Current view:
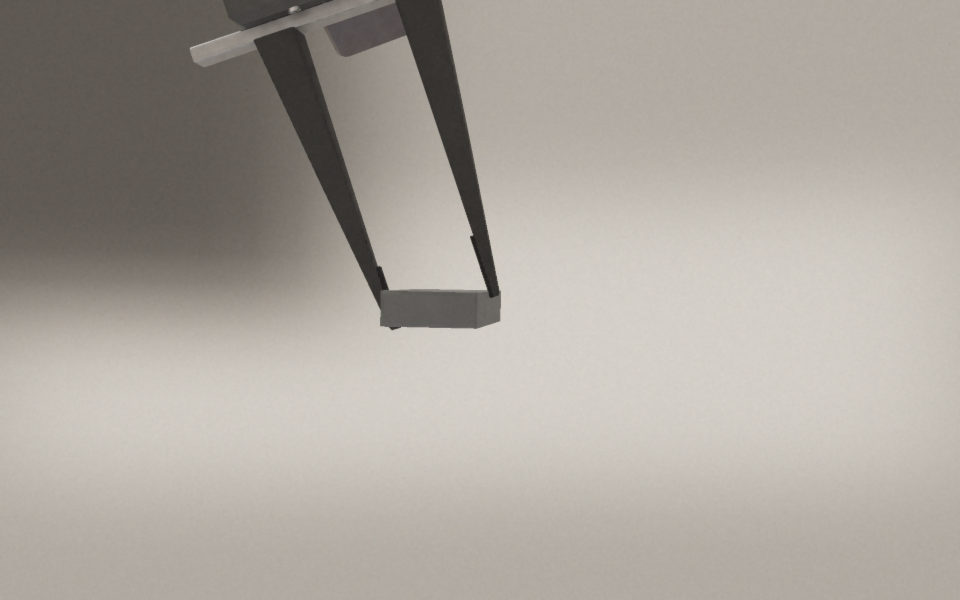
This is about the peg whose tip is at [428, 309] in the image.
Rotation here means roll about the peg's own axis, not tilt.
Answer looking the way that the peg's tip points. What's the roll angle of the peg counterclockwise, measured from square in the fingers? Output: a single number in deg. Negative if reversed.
19
